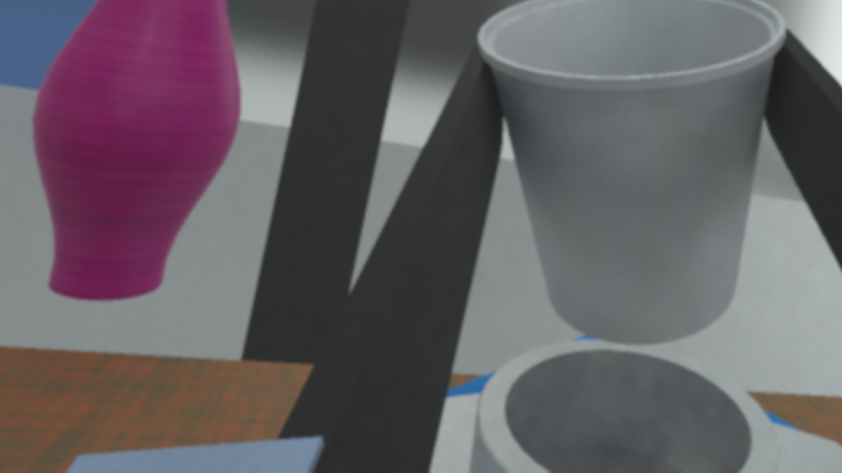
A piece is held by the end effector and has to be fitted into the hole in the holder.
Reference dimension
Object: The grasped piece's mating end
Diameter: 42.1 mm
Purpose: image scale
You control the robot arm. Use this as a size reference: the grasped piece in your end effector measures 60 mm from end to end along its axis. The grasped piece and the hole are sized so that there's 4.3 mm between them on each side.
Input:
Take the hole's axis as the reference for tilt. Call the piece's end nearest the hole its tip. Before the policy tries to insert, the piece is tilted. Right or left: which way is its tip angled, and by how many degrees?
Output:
Right, 9 degrees
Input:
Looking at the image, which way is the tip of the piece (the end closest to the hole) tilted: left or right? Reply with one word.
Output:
right
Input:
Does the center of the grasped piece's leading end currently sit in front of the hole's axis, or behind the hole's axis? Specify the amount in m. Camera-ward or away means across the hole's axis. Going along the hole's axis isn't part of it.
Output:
Behind, 0.014 m
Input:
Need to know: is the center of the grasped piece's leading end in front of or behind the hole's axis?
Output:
Behind
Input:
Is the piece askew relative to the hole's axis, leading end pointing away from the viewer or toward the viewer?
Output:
Away
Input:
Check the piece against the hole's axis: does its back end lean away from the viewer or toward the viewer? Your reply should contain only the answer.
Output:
Toward
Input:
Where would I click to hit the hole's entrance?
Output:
(628,412)
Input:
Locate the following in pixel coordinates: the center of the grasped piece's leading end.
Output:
(641,277)
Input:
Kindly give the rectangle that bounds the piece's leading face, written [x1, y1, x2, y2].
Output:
[547, 224, 736, 345]
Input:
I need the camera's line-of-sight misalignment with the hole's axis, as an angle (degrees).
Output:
59 degrees
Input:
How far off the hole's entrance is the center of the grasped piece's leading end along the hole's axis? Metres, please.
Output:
0.023 m
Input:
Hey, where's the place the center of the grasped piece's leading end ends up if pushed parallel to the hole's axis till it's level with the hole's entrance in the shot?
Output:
(628,375)
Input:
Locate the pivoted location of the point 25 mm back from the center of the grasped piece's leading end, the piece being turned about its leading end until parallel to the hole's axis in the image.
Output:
(656,168)
